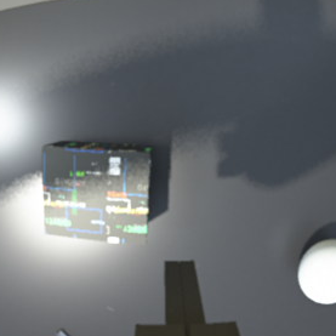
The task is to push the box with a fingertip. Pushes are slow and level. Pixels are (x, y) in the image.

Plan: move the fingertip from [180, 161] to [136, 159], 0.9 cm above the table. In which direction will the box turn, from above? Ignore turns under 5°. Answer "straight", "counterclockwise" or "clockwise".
counterclockwise
